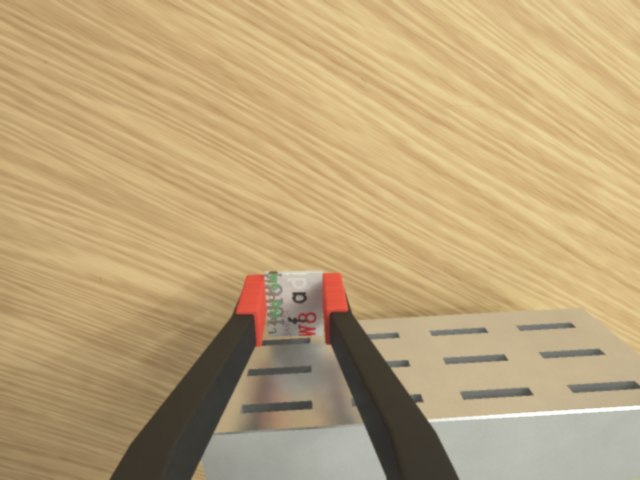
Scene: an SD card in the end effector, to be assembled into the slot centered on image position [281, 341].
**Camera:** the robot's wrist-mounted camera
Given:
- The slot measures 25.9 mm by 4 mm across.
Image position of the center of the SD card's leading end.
[295, 335]
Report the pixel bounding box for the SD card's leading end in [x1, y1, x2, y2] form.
[268, 332, 322, 337]
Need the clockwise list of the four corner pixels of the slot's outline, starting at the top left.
[253, 340], [310, 337], [310, 343], [252, 346]
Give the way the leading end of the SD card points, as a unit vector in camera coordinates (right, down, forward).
[0.01, 0.92, 0.40]
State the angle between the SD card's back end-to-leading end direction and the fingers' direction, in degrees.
90
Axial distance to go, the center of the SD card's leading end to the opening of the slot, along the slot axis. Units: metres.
0.003 m
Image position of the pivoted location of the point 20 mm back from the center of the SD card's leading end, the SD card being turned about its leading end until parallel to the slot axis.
[292, 296]
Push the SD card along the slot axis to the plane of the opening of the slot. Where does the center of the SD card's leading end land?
[296, 340]
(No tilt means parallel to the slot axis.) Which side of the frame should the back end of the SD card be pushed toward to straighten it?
Left
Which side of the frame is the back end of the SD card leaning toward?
Right
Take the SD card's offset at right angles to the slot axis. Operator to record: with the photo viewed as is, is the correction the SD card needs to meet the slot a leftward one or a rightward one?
Leftward
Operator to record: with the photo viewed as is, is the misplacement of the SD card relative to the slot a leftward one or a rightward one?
Rightward
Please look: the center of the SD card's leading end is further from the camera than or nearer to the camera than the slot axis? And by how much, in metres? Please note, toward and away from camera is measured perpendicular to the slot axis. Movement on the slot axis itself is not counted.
0.000 m
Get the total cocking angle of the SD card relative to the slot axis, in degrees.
2
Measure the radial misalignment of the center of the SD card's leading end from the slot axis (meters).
0.006
